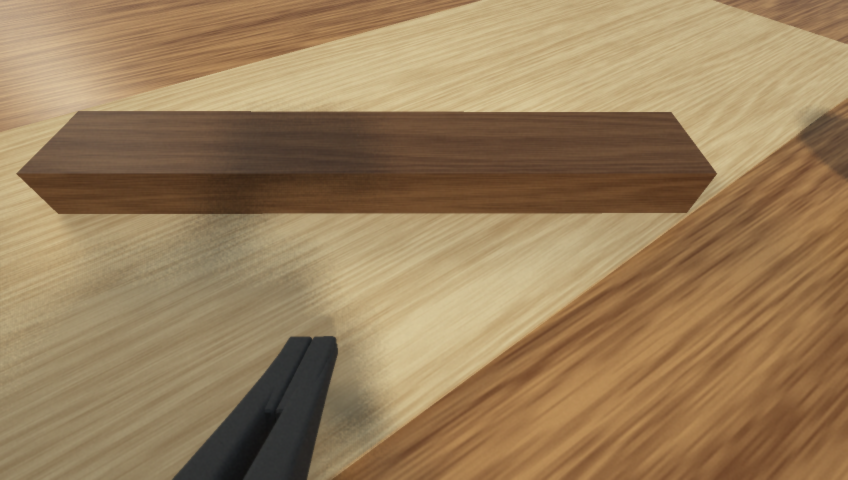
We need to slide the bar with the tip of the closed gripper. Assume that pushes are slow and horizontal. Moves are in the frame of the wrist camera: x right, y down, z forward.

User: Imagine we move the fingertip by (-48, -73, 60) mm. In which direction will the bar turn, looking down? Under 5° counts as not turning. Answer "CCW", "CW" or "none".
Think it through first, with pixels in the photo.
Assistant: The push goes from (313, 346) to (246, 152).
In the photo, it goes mostly up.
The center of mass is at (377, 161).
The push's line passes left of the center of mass.
Pushing up, left of the center of mass, turns it clockwise.
Answer: CW

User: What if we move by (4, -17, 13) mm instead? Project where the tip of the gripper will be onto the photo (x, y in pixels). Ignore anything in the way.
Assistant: (337, 286)
